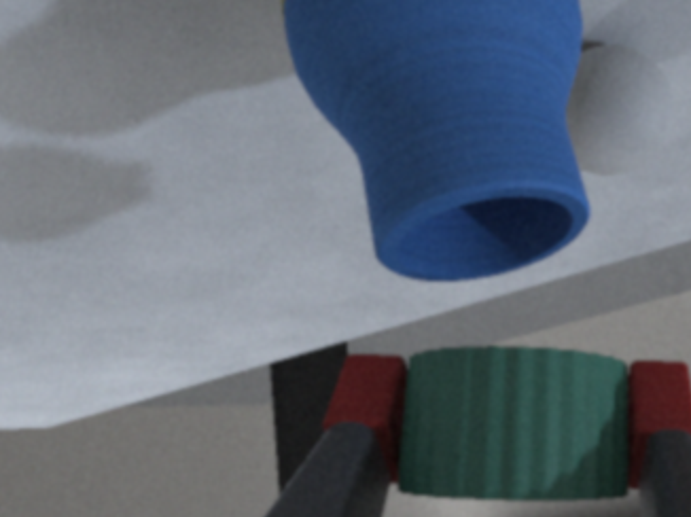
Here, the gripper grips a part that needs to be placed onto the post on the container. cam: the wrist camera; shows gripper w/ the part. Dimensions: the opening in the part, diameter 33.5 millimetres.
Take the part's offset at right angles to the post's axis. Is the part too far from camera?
Yes
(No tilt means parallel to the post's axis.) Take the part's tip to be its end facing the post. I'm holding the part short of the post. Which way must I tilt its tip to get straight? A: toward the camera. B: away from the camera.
B
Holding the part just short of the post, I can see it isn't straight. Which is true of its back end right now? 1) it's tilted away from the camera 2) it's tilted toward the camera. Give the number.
1
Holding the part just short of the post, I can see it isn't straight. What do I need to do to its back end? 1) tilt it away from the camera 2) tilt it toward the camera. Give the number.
2
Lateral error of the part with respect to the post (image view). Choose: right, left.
Right
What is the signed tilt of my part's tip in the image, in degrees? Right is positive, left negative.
15°
